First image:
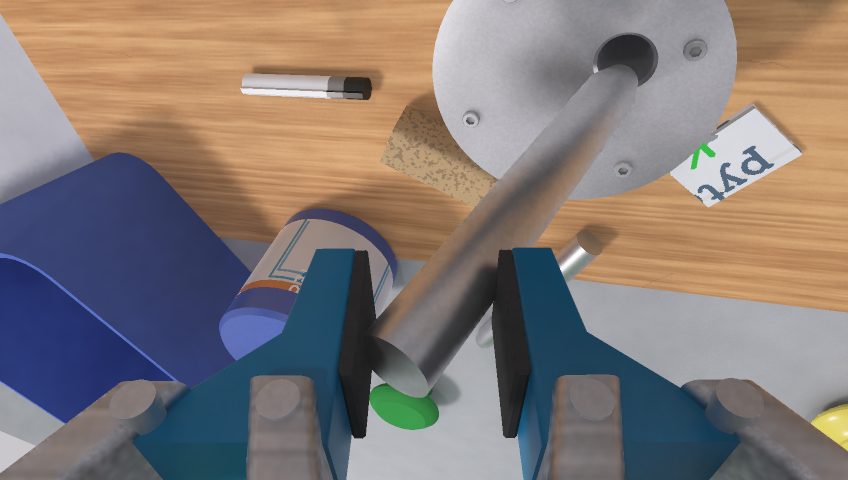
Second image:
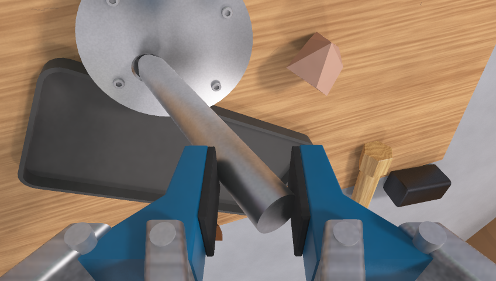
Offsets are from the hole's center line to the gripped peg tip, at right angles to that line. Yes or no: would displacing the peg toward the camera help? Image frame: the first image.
Yes
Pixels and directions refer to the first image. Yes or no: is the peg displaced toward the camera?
No
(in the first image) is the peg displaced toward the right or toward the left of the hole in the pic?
toward the left
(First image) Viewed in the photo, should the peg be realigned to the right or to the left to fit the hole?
Right
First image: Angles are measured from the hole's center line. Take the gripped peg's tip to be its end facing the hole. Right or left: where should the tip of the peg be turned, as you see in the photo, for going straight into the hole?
left
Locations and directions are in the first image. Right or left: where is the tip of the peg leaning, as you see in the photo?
right
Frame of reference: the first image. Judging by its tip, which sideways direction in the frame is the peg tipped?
Right
